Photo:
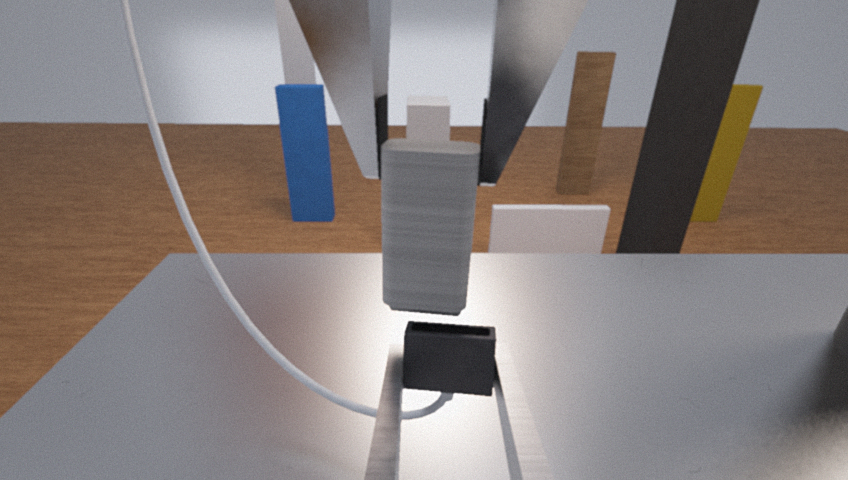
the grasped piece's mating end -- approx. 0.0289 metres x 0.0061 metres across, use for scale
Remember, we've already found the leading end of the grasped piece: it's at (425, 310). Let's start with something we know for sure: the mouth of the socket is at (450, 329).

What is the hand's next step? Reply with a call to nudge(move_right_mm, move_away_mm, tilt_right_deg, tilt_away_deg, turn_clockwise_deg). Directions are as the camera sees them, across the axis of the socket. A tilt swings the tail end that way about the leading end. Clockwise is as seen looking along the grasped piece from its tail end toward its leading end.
nudge(10.0, -9.4, -1, 8, 0)

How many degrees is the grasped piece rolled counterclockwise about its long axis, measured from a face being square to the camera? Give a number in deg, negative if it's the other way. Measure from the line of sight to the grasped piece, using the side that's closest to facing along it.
-5

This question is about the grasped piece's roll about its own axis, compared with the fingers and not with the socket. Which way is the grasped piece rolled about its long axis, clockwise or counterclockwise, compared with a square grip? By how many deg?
0°
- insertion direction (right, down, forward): [-0.02, 0.96, 0.27]
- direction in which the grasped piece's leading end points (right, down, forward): [-0.03, 0.92, 0.40]
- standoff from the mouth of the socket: 3.1 mm
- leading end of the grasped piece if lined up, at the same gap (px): (450, 321)
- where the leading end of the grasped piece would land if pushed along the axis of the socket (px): (424, 317)
